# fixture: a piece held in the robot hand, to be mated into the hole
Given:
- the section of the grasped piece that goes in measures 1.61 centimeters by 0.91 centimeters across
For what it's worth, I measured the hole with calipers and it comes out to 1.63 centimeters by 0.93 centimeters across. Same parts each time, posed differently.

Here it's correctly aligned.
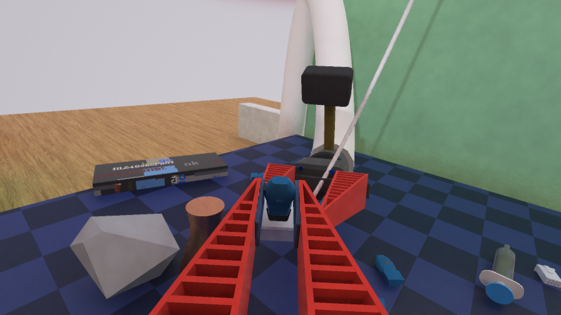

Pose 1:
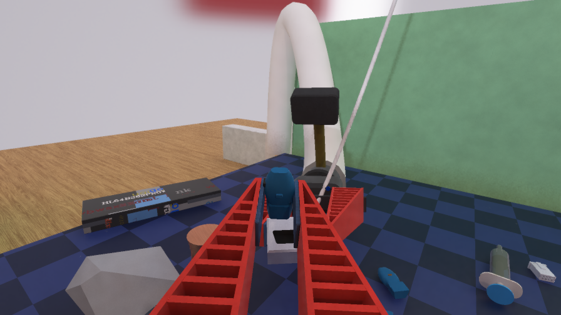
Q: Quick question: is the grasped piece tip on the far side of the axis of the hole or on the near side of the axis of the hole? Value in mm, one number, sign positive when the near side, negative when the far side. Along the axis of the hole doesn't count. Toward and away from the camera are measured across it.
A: -5.3
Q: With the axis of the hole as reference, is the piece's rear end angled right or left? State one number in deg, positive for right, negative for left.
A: -2
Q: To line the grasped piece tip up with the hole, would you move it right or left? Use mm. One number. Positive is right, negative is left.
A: 4.6
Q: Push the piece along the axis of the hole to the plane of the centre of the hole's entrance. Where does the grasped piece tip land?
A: x=278, y=228
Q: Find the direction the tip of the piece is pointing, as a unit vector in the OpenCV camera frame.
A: [-0.01, 0.81, 0.59]

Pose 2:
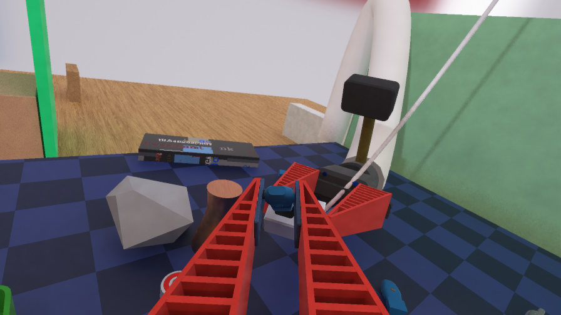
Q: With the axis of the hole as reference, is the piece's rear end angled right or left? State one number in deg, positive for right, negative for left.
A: -6
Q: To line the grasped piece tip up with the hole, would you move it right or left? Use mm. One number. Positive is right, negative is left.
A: 2.0
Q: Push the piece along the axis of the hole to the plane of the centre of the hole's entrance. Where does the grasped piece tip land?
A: x=282, y=209
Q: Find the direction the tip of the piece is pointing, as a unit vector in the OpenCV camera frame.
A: [0.09, 0.38, 0.92]
